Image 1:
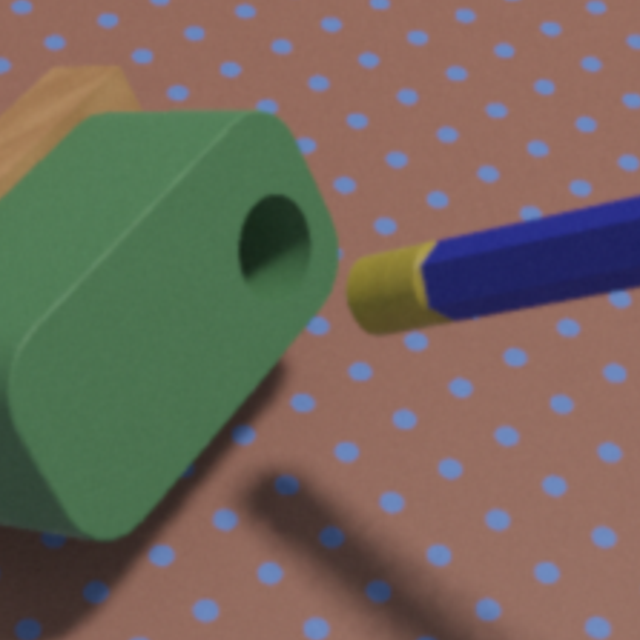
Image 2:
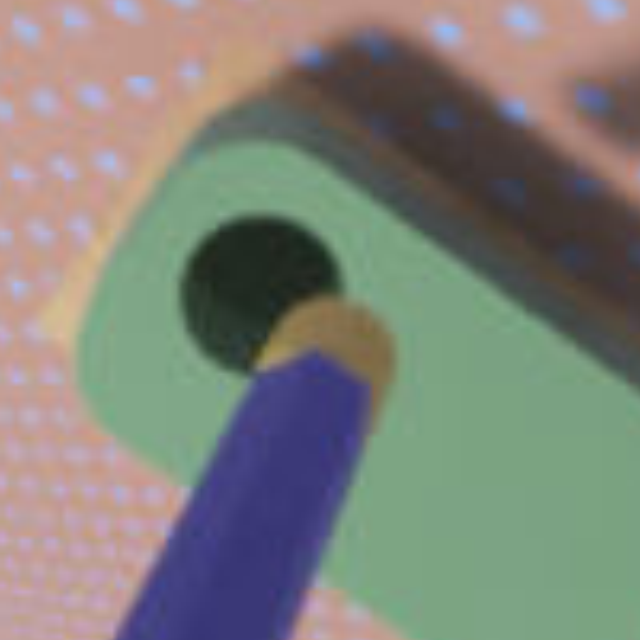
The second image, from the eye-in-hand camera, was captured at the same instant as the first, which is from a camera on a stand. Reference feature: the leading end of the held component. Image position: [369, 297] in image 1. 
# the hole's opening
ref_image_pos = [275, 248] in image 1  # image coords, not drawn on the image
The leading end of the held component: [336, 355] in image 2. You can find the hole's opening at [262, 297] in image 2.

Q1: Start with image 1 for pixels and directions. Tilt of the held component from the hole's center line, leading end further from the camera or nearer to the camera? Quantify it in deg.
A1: Further, 4 degrees

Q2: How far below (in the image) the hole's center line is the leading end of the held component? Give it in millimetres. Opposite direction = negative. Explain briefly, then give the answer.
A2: Leading end at [369, 297], hole at [275, 248]
Gap along the axis ≈ 19.7 mm
Pushed straight in, it lands at [259, 290]
Its miss has a component of 42.9 px toward the bottom of the picture
Scale that way ≈ 7.07 px/mm
Offset = 42.9 / 7.07 = 6.1 mm
So: 6.1

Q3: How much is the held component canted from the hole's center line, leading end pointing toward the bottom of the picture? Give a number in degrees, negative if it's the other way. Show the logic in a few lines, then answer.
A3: Leading end at [369, 297]
30 mm back along its center line: [544, 261]
If it were straight, that would be at [556, 308]
The difference has a component of 46.3 px toward the top of the picture
At about 7.98 px/mm, that's 46.3 / 7.98 = 5.8 mm
Its tail end leans asin(5.8 / 30) = 11° that way, so its leading end points toward the bottom of the picture
So: 11

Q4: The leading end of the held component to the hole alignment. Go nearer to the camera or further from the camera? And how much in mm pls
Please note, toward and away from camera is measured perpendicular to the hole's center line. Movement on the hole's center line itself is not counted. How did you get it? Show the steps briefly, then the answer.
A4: Leading end at [369, 297], hole at [275, 248]
Gap along the axis ≈ 19.7 mm
Pushed straight in, it lands at [259, 290]
Its miss has a component of 13.6 px nearer to the camera
Scale that way ≈ 4.7 px/mm
Offset = 13.6 / 4.7 = 2.9 mm
So: Further, 2.9 mm
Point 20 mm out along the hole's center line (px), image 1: [386, 253]
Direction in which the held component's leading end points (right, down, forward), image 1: [-0.70, 0.17, 0.69]
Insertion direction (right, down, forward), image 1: [-0.76, -0.03, 0.65]
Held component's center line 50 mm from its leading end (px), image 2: [225, 596]
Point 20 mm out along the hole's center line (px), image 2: [259, 341]
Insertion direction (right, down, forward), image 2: [-0.01, -0.33, 0.94]
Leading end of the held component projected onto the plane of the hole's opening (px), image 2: [332, 310]

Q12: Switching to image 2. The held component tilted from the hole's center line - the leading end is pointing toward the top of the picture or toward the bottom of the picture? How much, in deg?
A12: Up, 7 degrees

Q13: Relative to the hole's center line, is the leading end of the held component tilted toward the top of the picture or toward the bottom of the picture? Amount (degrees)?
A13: Up, 7 degrees
